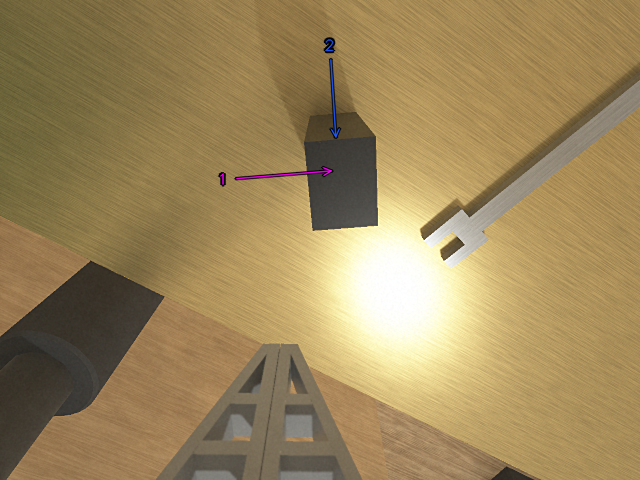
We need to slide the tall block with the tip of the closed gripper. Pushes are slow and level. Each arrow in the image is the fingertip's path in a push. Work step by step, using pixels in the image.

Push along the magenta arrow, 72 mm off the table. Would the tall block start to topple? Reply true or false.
Center of mass: (338, 161)
Path: (236, 178) to (331, 170)
The push is 72 mm up, and the edge of the base is 15 mm past the center of mass.
Tipping takes table friction over about 0.2, and most tables have more.
Answer: true
